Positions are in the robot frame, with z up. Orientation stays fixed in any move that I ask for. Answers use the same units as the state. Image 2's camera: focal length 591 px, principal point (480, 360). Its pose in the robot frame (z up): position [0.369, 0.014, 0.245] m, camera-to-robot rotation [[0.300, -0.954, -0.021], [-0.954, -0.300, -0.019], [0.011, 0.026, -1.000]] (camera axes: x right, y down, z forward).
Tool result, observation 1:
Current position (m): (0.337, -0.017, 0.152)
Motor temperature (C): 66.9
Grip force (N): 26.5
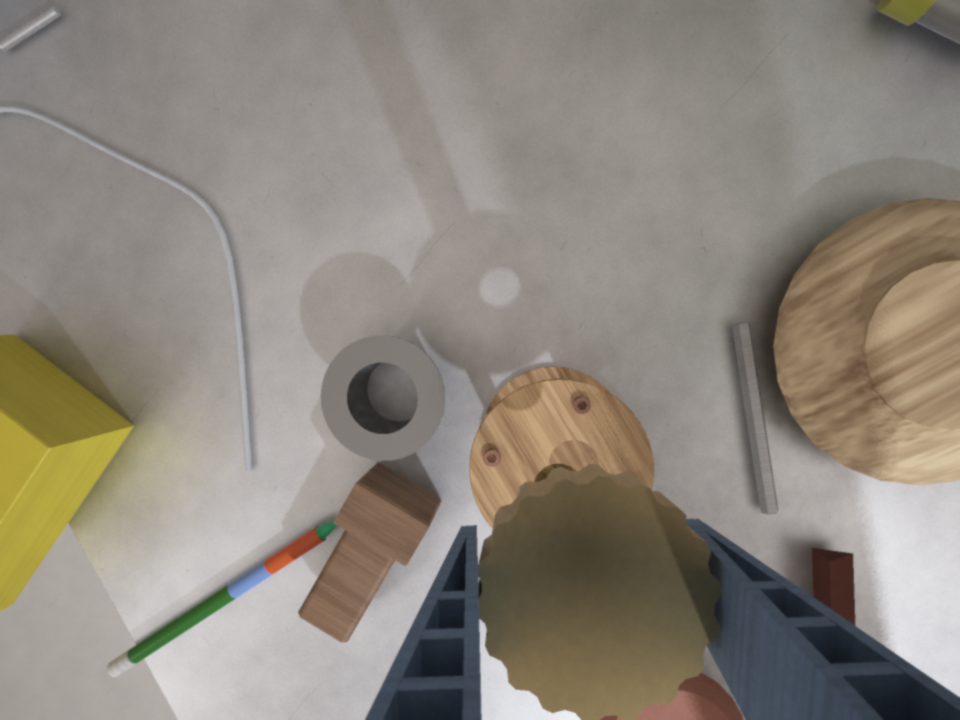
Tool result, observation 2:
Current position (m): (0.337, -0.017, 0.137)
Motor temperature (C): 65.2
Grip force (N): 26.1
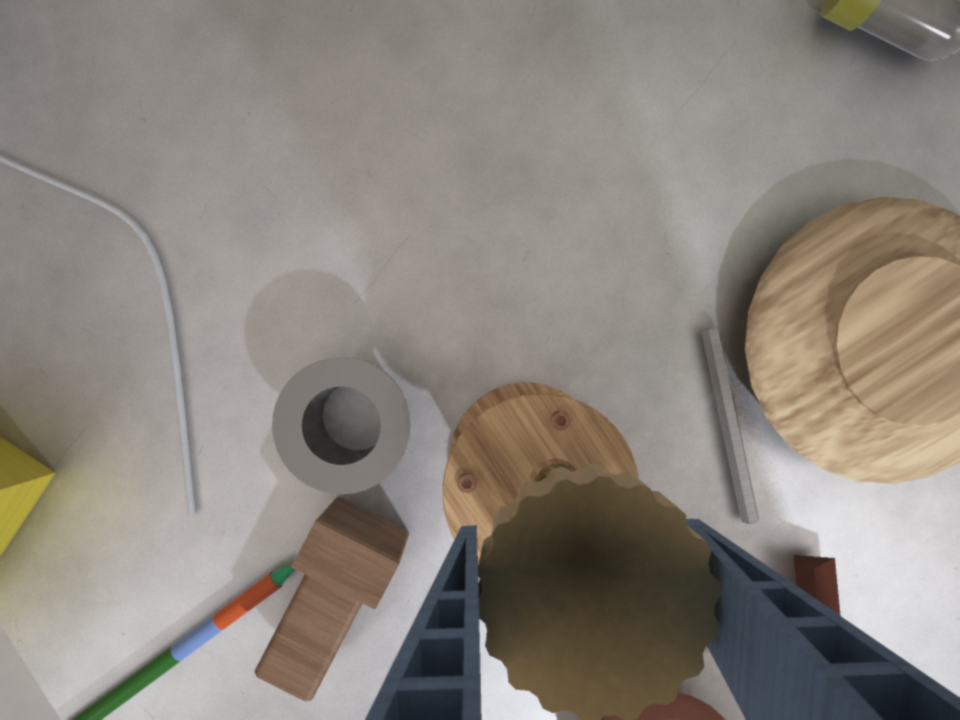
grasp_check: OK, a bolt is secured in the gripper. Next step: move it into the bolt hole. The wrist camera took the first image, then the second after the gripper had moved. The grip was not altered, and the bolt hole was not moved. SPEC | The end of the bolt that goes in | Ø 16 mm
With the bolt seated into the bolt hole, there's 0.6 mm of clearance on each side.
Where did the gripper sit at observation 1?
(0.337, -0.017, 0.152)
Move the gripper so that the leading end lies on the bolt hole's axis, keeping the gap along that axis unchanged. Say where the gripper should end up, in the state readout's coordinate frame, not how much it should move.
(0.336, -0.017, 0.137)
